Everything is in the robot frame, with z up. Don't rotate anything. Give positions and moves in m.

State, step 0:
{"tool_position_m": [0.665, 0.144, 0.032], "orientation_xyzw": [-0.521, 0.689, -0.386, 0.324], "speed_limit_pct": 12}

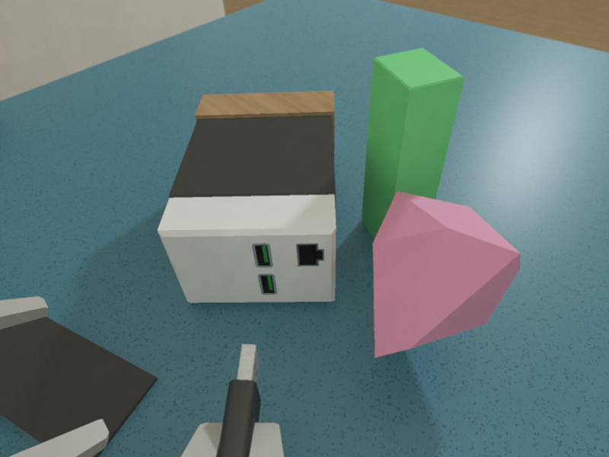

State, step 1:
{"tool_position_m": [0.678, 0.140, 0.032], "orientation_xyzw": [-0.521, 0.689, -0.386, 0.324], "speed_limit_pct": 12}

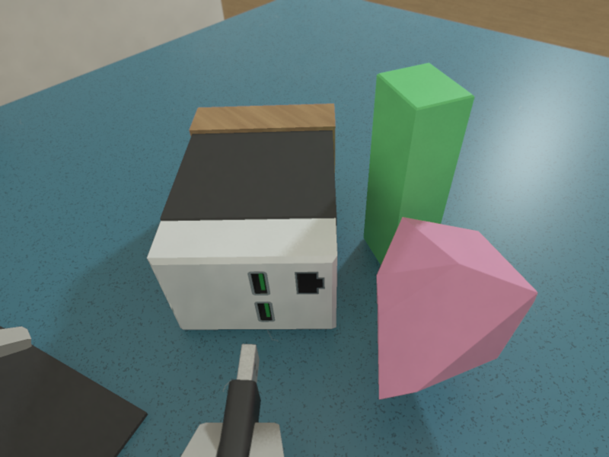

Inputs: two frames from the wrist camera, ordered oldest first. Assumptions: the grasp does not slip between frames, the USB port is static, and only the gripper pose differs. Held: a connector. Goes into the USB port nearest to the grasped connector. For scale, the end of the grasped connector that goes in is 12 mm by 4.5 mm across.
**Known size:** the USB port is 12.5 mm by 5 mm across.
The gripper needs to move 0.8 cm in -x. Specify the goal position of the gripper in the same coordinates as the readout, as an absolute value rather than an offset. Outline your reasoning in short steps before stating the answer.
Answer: Now at [0.678, 0.140, 0.032]
Move by [-0.008, 0.000, 0.000]
x: 0.678 - 0.008 = 0.670
y: 0.140 + 0.000 = 0.140
z: 0.032 + 0.000 = 0.032
=> [0.670, 0.140, 0.032]

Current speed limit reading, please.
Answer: 12%

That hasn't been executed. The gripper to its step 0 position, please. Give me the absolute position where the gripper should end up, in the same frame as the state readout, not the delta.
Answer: [0.665, 0.144, 0.032]
